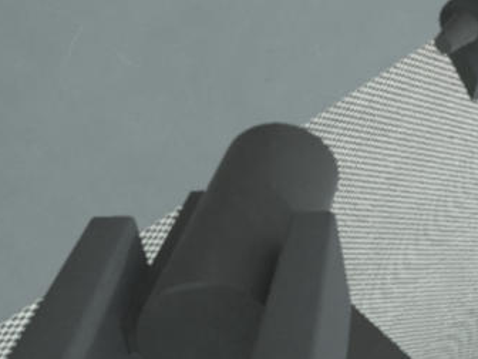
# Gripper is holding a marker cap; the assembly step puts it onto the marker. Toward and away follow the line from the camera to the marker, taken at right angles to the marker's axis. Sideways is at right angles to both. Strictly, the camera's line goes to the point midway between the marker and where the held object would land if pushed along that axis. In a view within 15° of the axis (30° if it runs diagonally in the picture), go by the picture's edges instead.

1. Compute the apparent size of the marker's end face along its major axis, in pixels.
20

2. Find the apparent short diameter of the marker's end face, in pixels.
16

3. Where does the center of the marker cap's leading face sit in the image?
(281, 171)

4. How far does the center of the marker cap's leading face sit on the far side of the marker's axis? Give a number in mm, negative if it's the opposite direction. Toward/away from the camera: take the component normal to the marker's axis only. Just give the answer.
-1.1

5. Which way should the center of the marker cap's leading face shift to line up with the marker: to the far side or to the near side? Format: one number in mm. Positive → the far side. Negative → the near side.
1.1

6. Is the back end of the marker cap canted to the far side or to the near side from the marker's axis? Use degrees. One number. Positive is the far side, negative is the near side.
-17.8

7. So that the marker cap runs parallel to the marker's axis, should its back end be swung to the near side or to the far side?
Far side

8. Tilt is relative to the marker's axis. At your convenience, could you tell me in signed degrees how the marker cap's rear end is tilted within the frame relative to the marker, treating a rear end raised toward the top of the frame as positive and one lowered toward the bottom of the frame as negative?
-16.4°

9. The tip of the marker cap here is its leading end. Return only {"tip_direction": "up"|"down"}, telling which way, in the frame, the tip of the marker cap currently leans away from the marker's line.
{"tip_direction": "up"}

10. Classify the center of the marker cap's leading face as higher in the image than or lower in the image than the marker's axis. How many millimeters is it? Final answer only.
1.2 mm higher

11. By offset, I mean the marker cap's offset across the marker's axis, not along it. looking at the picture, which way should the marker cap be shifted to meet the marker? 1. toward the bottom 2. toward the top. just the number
1

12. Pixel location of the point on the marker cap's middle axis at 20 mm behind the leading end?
(247, 253)

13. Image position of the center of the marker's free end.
(442, 44)
